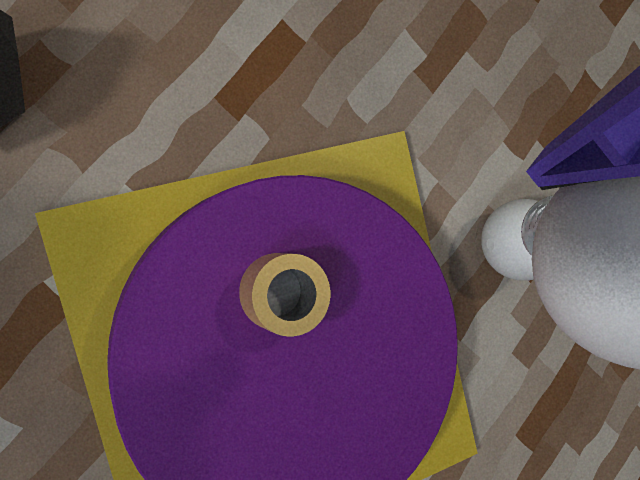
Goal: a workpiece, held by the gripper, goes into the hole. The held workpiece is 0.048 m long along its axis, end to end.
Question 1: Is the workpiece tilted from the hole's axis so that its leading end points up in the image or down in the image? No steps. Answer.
up
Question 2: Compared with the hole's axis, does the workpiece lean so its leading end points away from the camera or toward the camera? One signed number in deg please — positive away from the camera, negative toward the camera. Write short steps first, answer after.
If it were straight, the workpiece would be seen about 43° from end-on
It's seen about 24° from end-on
Its rear end leans 43 - 24 = 19° toward the camera, so its leading end points away from the camera
So: 19
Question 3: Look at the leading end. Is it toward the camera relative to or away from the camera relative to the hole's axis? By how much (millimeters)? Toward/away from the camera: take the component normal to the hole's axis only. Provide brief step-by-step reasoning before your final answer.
Leading end at (554, 229), hole at (292, 295)
Gap along the axis ≈ 74.0 mm
Pushed straight in, it lands at (379, 235)
Its miss has a component of 82.4 px away from the camera
Scale that way ≈ 3.06 px/mm
Offset = 82.4 / 3.06 = 26.9 mm
So: away, 26.9 mm
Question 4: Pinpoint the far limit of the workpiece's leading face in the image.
(588, 234)
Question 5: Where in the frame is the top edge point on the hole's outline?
(294, 269)
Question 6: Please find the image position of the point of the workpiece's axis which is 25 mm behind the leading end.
(622, 250)
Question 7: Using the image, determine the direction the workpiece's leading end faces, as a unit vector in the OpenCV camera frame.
[-0.03, -0.16, 0.99]
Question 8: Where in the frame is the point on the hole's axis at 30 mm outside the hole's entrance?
(332, 304)
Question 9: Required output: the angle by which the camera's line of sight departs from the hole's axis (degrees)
20°
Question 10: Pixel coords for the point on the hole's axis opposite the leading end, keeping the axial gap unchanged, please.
(428, 327)
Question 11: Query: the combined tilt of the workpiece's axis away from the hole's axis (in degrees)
22°
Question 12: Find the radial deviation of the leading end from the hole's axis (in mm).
33.4 mm
